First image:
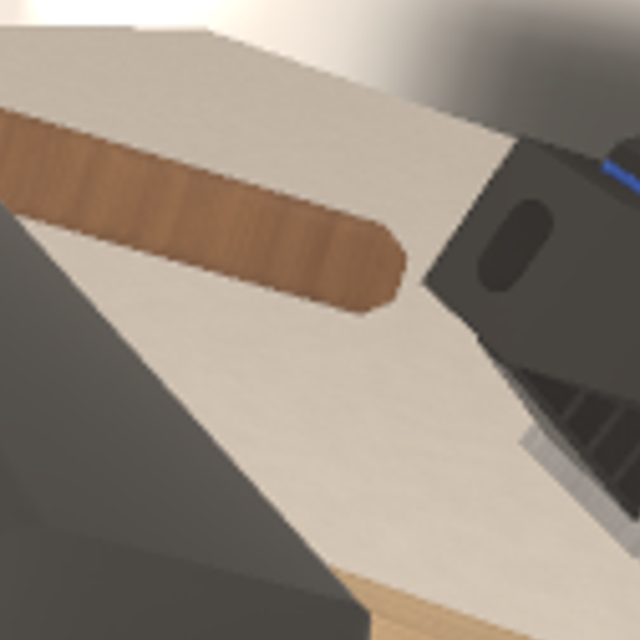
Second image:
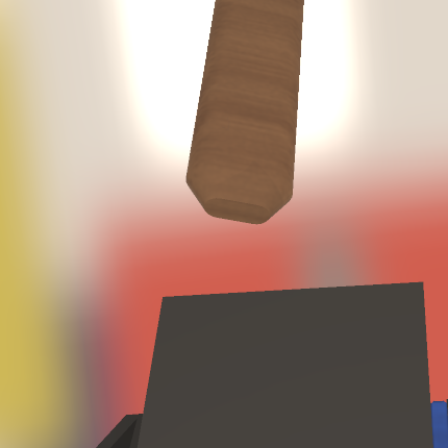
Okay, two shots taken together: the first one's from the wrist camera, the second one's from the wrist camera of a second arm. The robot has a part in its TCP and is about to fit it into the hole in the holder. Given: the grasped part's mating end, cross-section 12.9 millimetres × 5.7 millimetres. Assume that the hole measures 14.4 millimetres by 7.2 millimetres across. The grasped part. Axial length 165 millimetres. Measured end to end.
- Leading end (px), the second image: (237, 211)
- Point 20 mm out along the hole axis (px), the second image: (310, 204)
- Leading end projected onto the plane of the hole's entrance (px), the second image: (223, 329)

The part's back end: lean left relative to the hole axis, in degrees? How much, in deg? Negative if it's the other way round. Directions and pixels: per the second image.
0

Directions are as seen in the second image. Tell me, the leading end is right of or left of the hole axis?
Left

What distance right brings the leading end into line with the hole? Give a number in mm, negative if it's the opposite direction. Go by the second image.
8.6
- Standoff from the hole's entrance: 16.8 mm
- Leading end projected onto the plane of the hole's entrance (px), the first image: (495, 306)
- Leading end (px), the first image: (392, 276)
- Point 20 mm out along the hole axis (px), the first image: (390, 208)
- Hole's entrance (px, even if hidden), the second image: (304, 342)
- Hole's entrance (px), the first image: (513, 246)
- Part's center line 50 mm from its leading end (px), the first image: (67, 179)

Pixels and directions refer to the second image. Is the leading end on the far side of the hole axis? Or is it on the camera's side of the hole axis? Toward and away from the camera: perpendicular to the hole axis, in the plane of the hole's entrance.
Camera's side

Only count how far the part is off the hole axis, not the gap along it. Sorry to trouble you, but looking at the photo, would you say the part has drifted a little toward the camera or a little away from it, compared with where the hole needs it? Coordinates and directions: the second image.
toward

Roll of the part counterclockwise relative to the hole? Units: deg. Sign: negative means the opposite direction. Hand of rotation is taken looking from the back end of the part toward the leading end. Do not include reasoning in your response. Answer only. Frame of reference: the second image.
21
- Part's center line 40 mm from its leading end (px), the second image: (259, 6)

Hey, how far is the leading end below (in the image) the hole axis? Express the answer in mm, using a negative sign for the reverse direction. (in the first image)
8.7

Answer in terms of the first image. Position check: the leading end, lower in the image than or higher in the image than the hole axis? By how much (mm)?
Lower, 8.7 mm
